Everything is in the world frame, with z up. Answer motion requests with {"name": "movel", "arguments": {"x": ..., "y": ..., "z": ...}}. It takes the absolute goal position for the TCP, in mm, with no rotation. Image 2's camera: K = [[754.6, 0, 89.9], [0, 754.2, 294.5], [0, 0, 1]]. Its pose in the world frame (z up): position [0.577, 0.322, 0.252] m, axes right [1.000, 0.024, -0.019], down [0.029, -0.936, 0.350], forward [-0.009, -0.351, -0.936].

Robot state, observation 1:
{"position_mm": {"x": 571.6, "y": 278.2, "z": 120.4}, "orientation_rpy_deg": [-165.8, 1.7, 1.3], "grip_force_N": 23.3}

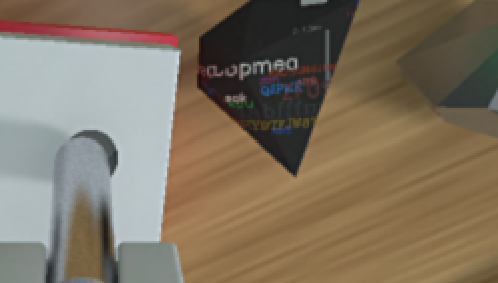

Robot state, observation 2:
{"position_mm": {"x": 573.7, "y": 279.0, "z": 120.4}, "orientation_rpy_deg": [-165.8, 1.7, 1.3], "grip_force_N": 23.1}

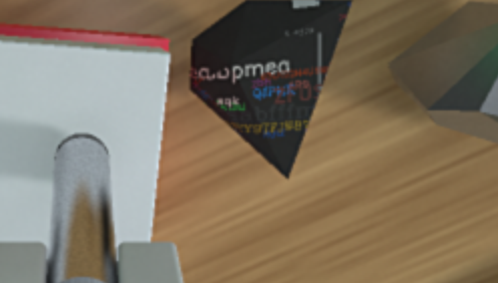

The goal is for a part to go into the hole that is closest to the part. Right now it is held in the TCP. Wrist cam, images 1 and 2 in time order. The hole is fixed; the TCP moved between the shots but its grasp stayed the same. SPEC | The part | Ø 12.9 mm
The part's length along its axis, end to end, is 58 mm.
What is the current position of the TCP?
{"x": 573.7, "y": 279.0, "z": 120.4}

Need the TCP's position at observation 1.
{"x": 571.6, "y": 278.2, "z": 120.4}
